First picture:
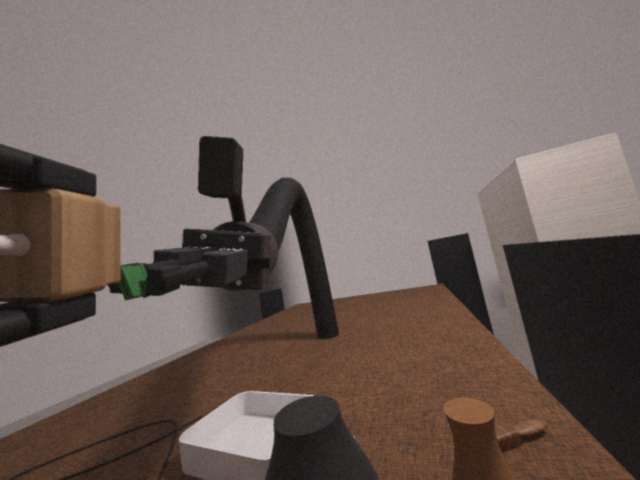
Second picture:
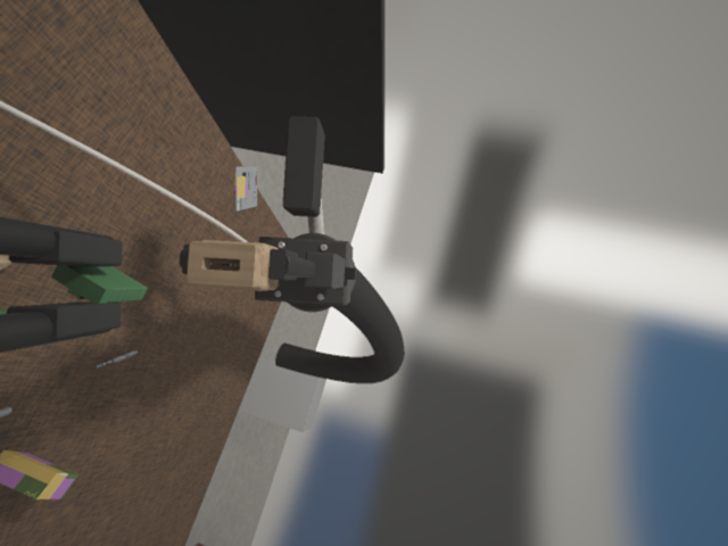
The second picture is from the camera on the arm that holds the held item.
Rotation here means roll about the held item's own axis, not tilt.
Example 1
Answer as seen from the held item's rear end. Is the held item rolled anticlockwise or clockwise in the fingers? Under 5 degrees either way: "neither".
Clockwise
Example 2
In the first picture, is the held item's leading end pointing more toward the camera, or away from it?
Toward
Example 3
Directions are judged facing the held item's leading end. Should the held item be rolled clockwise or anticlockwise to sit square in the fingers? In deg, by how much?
28.4 degrees clockwise
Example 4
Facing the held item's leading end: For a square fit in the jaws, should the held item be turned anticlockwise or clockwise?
Clockwise
